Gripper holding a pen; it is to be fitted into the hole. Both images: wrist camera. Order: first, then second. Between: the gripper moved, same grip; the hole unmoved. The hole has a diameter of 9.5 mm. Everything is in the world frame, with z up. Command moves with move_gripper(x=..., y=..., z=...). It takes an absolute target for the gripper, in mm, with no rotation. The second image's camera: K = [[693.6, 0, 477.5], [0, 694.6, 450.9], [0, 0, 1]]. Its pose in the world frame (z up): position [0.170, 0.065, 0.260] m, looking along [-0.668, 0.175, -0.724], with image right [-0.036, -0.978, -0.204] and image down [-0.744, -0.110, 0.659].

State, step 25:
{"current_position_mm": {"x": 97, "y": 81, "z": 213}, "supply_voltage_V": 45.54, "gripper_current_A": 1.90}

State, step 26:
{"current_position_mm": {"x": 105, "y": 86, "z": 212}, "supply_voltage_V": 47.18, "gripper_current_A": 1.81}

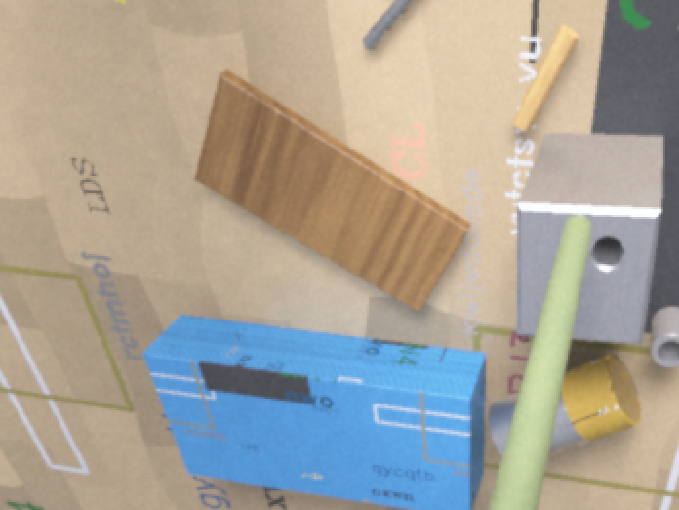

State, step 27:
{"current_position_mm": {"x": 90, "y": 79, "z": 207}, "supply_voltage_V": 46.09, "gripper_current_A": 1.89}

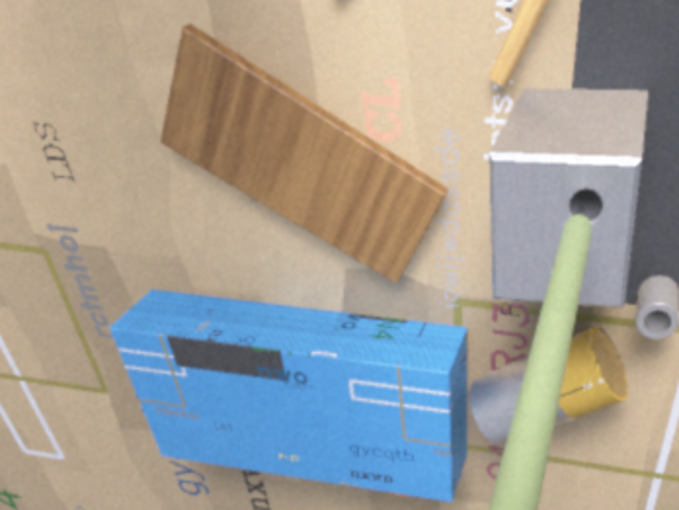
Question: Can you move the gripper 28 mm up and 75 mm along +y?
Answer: move_gripper(x=90, y=154, z=235)
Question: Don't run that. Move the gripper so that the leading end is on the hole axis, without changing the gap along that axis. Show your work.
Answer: Now at {"x": 90, "y": 79, "z": 207}
Move by {"x": 0, "y": -1, "z": 0}
x: 90 + 0 = 90
y: 79 - 1 = 78
z: 207 + 0 = 207
Final answer: move_gripper(x=90, y=78, z=207)
